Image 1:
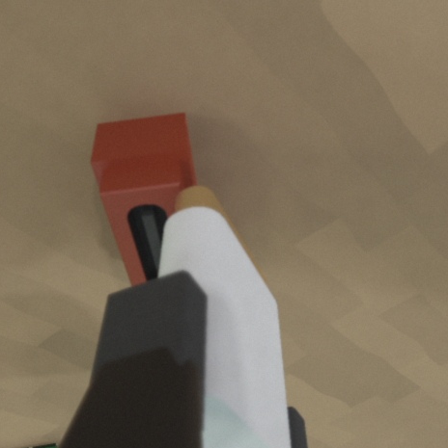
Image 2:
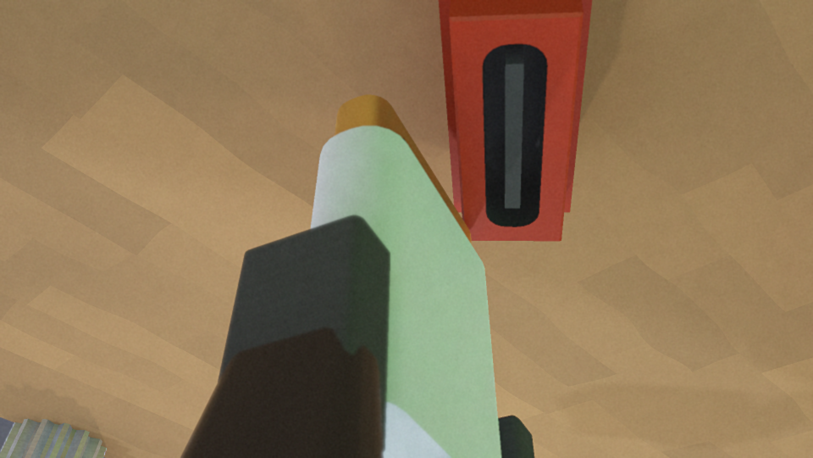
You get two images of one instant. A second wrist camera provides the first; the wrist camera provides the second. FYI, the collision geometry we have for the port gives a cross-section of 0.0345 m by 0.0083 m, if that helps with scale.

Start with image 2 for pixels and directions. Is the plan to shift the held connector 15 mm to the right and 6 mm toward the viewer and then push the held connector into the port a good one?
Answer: No. Tilt the held connector's back end 4.9 deg to the left, pivoting on its leading end. Twist it 20.1 deg clockwise, as seen from its back end. Then make that move, and slide it straight in.

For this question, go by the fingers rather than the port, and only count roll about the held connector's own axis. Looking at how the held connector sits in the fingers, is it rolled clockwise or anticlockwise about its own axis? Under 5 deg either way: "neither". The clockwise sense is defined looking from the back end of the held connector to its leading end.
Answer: neither
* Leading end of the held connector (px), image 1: [225, 244]
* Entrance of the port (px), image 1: [159, 264]
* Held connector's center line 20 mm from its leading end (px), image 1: [225, 318]
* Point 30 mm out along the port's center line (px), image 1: [159, 378]
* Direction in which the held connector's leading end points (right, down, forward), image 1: [0.00, -0.74, 0.67]
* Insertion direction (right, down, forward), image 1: [-0.08, -0.72, 0.68]
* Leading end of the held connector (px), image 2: [409, 180]
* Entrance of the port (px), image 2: [513, 147]
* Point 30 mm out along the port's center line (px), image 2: [515, 324]
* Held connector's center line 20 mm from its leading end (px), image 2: [409, 287]
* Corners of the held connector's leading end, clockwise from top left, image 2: [328, 107], [380, 86], [476, 240], [432, 254]
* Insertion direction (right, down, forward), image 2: [0.08, -0.75, 0.66]
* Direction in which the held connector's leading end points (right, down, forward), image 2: [0.00, -0.74, 0.67]
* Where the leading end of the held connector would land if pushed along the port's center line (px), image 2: [410, 172]
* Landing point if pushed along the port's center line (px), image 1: [224, 239]

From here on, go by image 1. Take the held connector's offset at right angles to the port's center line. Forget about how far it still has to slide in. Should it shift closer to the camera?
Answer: No

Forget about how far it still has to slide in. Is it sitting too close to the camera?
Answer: Yes

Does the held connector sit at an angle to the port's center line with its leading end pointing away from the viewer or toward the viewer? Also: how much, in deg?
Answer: 1.1 deg toward
